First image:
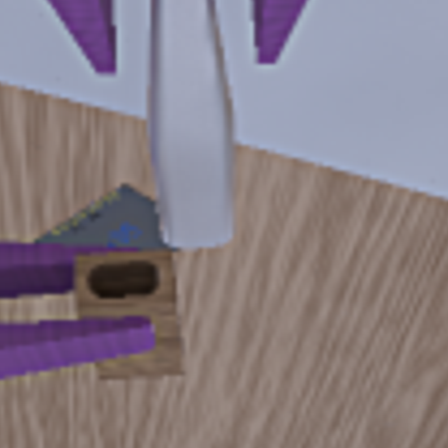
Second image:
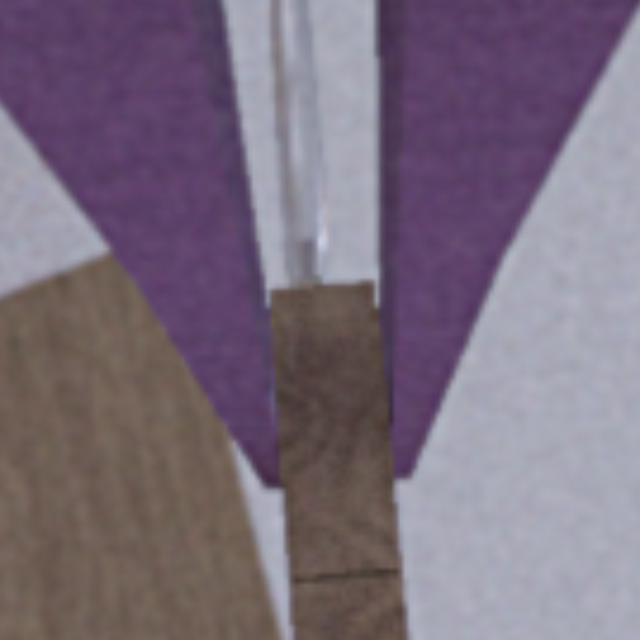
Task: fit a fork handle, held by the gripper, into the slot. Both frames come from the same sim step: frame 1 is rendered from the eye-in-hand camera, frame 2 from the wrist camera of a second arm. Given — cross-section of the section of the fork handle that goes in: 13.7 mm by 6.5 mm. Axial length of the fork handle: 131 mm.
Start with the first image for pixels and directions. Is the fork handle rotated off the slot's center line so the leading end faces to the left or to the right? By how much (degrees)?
0 deg
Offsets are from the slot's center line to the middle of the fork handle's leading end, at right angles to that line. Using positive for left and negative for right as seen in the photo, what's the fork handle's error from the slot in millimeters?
-15 mm
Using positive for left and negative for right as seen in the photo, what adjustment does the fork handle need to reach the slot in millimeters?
+15 mm
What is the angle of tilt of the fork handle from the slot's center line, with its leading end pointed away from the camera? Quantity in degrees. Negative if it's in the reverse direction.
0
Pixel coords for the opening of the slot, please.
[124, 279]
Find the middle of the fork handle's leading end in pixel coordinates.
[198, 239]
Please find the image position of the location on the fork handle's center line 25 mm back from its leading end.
[194, 181]
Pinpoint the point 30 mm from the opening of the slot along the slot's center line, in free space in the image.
[110, 218]
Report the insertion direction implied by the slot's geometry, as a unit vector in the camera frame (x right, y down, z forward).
[0.03, 0.38, 0.92]
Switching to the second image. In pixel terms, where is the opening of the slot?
[325, 322]
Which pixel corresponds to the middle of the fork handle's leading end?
[309, 289]
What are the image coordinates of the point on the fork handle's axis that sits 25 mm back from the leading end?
[299, 146]
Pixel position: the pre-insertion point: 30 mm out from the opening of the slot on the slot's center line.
[310, 131]
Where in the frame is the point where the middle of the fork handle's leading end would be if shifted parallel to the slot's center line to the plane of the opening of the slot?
[316, 379]
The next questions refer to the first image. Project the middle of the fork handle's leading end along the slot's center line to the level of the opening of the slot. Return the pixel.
[200, 266]
